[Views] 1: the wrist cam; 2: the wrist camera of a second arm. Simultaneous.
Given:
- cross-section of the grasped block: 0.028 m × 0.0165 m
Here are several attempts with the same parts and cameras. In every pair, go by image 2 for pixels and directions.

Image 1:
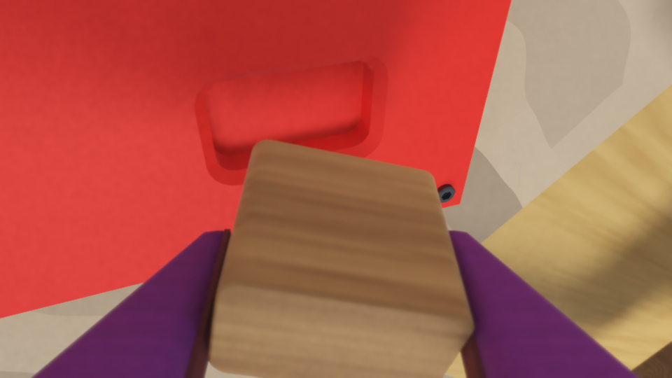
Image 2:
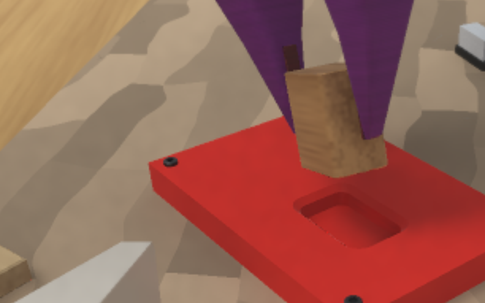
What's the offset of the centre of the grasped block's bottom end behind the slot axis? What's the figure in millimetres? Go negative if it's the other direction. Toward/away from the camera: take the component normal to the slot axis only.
-3
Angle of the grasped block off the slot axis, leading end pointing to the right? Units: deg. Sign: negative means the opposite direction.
8
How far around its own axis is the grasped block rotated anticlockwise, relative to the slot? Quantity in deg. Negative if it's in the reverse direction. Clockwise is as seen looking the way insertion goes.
-13
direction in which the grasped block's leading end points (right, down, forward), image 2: [0.16, 0.93, 0.32]

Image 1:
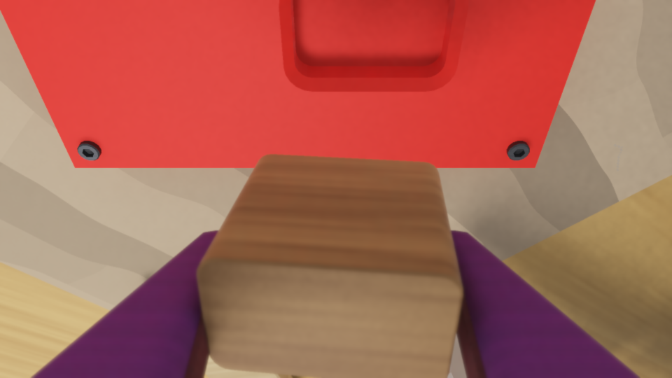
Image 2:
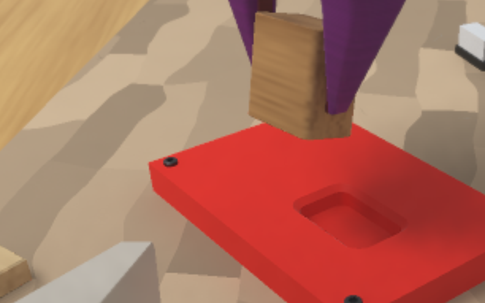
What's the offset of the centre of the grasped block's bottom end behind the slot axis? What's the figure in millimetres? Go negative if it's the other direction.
-4
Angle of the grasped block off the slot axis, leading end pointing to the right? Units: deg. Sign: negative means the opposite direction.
-8
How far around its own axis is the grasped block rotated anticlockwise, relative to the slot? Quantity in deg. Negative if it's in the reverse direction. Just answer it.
0
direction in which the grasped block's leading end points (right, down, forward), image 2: [-0.12, 0.91, 0.39]

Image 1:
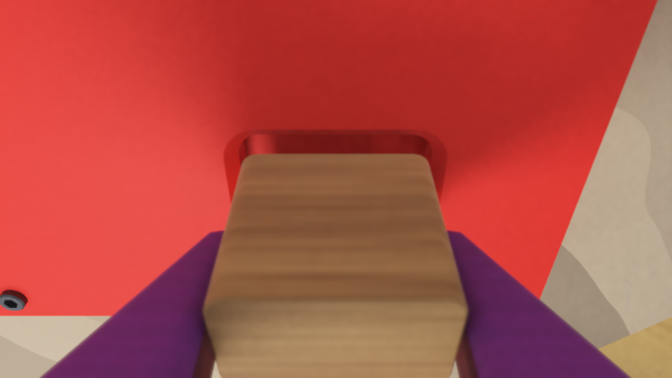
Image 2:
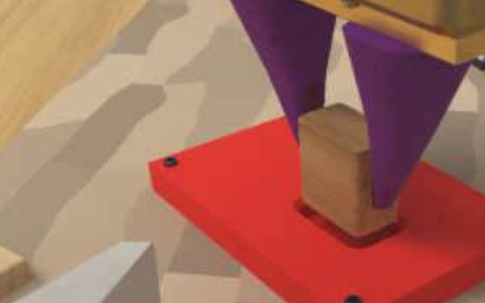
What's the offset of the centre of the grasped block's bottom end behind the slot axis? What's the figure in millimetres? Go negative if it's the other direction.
0
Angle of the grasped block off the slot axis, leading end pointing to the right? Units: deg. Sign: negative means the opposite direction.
0
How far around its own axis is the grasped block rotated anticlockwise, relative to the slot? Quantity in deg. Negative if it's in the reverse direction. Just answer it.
0
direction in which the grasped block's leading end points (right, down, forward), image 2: [0.01, 0.80, 0.60]

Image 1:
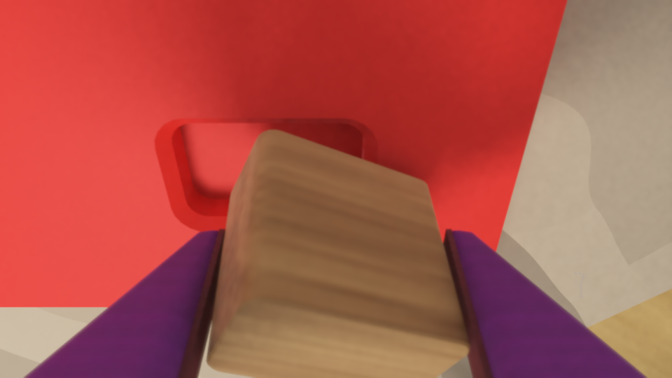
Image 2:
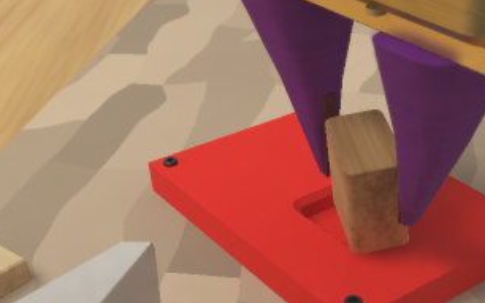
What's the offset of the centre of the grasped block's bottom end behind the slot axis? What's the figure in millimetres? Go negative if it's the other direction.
-8
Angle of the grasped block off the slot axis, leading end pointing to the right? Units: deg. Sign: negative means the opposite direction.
3
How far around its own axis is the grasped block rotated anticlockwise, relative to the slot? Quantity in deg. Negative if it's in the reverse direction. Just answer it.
-26
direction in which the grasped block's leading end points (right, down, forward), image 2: [0.07, 0.73, 0.68]

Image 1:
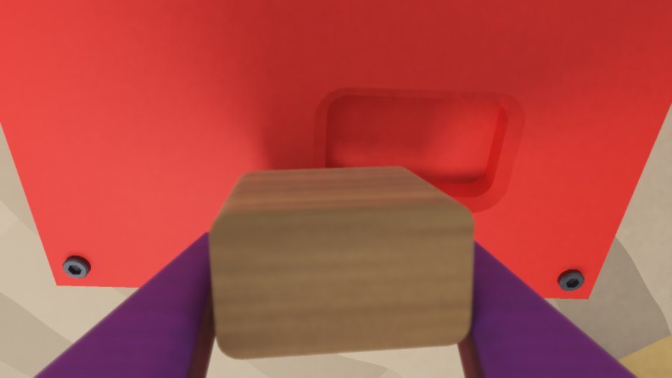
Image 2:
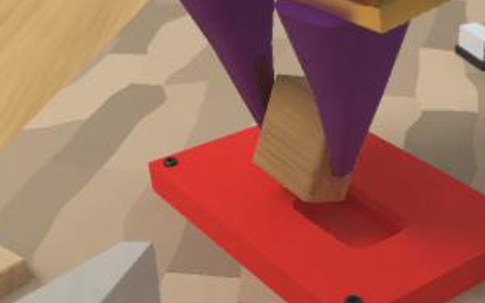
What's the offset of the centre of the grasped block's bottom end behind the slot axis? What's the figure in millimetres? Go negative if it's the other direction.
7
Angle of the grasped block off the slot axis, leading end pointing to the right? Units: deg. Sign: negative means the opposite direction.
-19
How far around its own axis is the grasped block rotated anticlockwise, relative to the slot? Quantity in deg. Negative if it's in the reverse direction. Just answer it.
2
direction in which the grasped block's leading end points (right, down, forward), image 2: [-0.31, 0.85, 0.43]

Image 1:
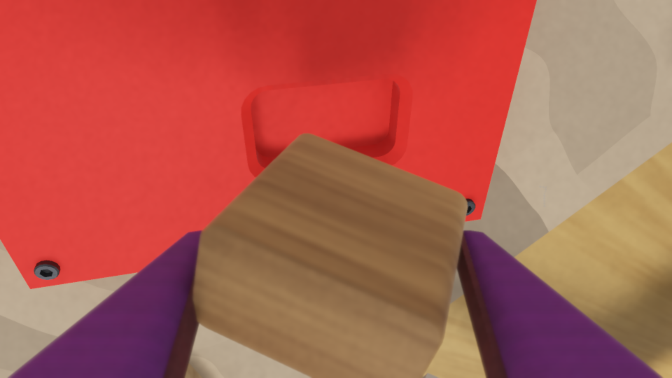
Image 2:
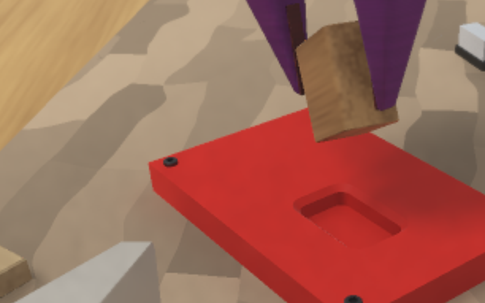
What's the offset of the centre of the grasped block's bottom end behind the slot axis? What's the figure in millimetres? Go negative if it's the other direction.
1
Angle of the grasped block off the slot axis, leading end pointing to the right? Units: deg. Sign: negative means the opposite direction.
11
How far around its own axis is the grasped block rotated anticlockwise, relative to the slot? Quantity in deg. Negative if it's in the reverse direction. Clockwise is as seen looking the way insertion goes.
-15
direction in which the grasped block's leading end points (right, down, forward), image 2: [0.21, 0.97, 0.11]
